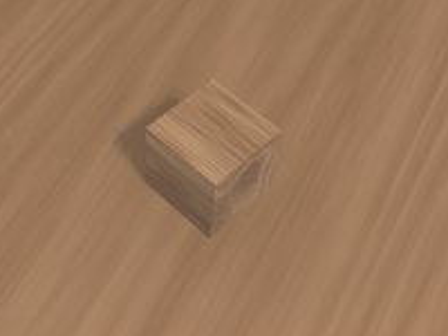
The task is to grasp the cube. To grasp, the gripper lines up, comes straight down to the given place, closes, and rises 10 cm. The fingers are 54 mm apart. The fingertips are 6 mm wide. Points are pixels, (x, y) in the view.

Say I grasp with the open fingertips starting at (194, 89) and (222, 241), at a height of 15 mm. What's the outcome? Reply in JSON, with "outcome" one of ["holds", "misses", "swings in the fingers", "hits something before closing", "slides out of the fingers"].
{"outcome": "holds"}
